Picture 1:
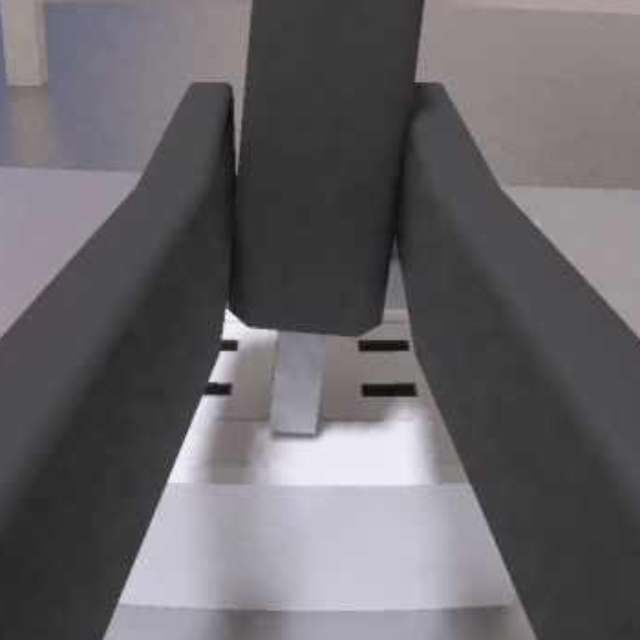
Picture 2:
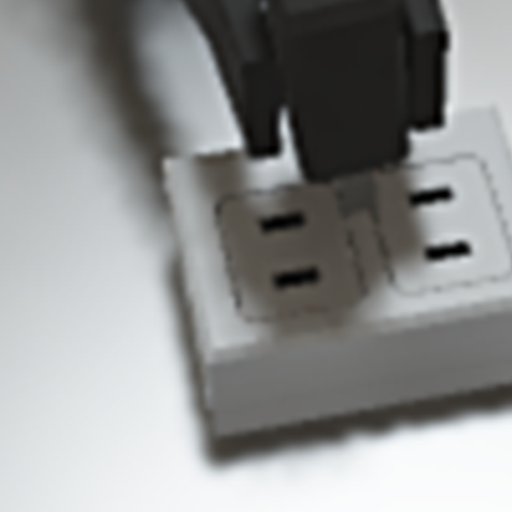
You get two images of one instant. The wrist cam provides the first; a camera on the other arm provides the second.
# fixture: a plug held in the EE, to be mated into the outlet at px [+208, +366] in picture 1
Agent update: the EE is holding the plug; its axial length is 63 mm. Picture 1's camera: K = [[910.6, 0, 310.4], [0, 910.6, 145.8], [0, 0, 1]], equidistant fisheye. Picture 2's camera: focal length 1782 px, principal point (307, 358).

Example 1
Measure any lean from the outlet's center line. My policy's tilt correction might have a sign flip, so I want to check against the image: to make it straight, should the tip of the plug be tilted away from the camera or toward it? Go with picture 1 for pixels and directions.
The tip should be tilted away from the camera.

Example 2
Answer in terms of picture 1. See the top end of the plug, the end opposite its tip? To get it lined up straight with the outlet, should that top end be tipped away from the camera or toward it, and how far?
Toward the camera, 4 degrees.

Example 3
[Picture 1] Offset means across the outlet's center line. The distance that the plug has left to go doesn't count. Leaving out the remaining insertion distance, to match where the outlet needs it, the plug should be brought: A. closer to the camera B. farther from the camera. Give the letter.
B

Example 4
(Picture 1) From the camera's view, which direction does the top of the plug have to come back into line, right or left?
Left

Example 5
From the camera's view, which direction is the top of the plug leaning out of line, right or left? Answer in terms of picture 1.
Right

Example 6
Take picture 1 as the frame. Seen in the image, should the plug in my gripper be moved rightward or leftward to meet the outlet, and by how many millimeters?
Leftward, 12.4 mm

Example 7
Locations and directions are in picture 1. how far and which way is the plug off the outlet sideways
12.4 mm right

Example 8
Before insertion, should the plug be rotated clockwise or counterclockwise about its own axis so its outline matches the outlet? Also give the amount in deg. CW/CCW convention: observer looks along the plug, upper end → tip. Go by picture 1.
0°
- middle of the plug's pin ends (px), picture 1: (292, 407)
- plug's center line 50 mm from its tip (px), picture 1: (329, 63)
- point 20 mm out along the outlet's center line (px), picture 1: (201, 252)
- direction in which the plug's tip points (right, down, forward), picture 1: [-0.10, 0.96, 0.26]
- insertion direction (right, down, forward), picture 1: [0.00, 0.94, 0.33]
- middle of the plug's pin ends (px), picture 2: (352, 181)
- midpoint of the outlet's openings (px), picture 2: (439, 223)
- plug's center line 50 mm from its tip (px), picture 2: (330, 10)
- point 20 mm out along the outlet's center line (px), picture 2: (445, 153)
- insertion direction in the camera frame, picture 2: [0.01, 0.54, 0.84]
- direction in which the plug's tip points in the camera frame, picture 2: [0.09, 0.45, 0.89]
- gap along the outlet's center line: 0.9 mm
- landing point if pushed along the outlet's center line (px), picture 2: (352, 184)
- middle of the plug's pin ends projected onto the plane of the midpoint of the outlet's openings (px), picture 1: (292, 412)

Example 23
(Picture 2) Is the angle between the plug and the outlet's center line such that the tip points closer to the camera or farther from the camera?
farther

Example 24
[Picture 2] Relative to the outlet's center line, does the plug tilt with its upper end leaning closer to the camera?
yes
